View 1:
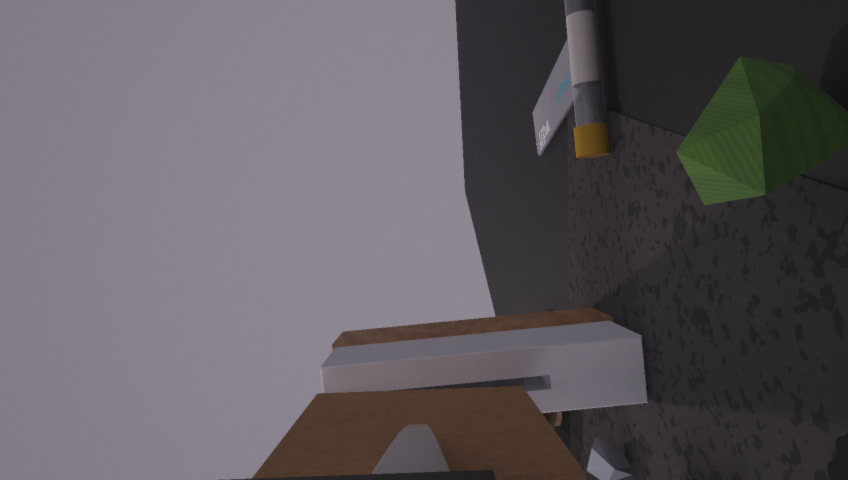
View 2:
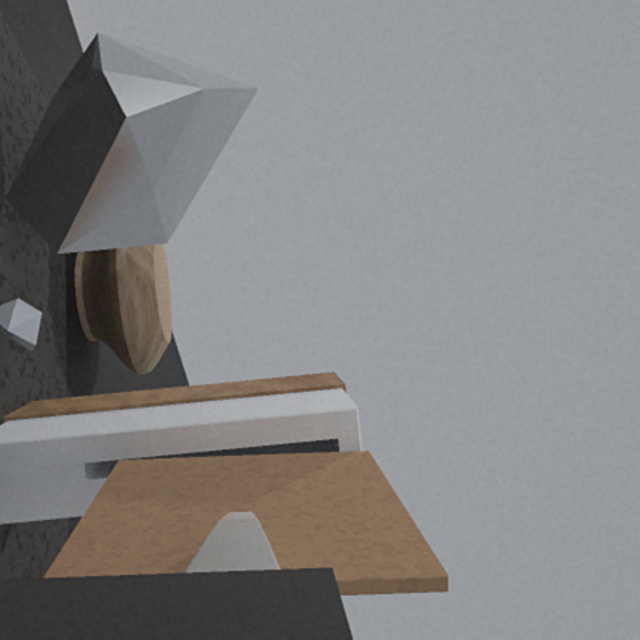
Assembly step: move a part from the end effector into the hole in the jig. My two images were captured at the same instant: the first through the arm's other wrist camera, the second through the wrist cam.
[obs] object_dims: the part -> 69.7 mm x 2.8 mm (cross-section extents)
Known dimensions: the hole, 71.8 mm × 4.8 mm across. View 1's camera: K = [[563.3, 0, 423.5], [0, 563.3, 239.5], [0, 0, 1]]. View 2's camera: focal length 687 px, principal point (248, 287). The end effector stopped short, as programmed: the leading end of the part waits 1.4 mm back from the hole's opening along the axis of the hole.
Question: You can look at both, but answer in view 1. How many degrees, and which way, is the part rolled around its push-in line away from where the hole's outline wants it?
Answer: 3.5° clockwise.
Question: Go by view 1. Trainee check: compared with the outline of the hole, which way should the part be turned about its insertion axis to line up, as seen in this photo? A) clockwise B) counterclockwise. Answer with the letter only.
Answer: B
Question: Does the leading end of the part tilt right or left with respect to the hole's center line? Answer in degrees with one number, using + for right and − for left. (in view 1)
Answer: 0.1
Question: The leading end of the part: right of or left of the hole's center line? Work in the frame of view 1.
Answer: left
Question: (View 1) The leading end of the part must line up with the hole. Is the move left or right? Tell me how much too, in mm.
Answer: 9 mm right
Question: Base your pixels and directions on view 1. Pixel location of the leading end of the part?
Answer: (420, 393)
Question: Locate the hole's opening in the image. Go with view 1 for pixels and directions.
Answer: (446, 392)
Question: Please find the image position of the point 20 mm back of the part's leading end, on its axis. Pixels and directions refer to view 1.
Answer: (419, 410)
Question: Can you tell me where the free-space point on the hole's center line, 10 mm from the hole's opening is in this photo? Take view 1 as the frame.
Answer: (447, 400)
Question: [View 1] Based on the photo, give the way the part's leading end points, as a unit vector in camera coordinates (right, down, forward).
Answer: [0.00, 0.02, 1.00]
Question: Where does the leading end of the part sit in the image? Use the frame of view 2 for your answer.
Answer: (244, 460)
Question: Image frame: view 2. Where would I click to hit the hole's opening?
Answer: (212, 459)
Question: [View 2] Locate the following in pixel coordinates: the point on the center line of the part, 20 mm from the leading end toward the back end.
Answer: (243, 483)
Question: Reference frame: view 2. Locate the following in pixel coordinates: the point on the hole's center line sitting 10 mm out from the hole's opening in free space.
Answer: (210, 468)
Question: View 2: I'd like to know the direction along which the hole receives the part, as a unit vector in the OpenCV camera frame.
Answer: [0.00, -0.01, 1.00]
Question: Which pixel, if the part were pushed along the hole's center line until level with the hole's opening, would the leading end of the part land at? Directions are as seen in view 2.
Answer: (244, 458)
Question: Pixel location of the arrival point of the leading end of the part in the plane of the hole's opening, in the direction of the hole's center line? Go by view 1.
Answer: (420, 392)
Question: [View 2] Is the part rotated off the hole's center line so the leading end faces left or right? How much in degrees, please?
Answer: 0.2° left
